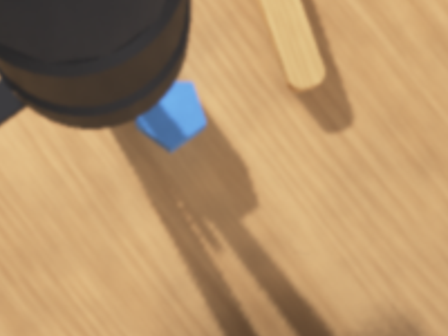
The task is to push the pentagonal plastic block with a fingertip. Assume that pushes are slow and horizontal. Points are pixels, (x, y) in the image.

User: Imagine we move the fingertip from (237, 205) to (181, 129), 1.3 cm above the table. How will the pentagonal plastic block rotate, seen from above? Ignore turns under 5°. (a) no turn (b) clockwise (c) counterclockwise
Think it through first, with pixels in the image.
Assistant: In the image, it goes mostly up.
The center of mass is at (170, 115).
The push's line passes through the center of mass.
Pushing up, through the center of mass, slides it with almost no turn.
Answer: a
